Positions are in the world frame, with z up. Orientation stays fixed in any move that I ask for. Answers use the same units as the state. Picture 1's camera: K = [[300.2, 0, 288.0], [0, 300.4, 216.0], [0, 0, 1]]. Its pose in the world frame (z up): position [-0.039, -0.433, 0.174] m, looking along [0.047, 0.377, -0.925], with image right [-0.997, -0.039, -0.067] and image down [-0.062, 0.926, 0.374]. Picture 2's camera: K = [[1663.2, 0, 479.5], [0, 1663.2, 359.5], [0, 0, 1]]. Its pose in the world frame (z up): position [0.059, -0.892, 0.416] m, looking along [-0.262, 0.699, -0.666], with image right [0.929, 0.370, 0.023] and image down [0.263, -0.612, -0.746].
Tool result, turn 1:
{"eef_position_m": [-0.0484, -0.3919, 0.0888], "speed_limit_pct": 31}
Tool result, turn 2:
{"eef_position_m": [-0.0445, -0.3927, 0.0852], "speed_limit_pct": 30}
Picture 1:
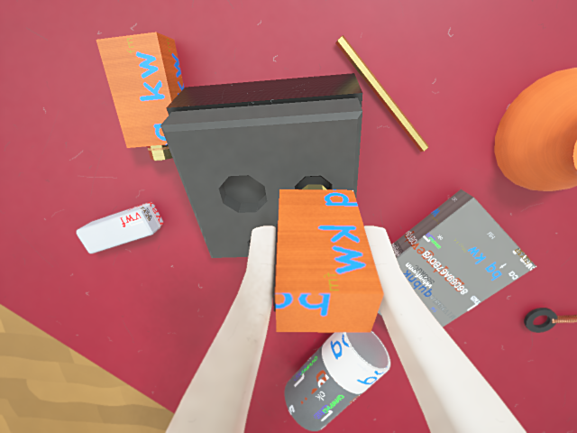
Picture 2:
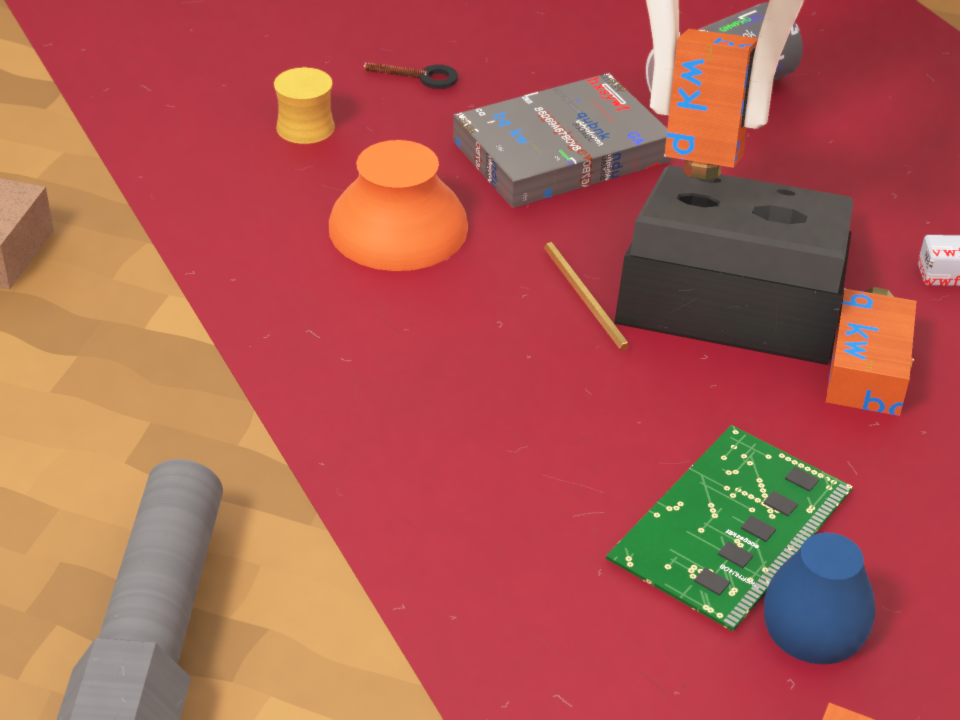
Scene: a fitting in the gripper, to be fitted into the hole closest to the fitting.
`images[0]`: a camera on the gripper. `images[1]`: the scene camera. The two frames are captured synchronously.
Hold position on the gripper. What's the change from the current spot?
[0.0000, 0.0000, 0.0000]
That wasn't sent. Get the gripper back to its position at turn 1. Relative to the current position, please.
[-0.0039, 0.0008, 0.0036]
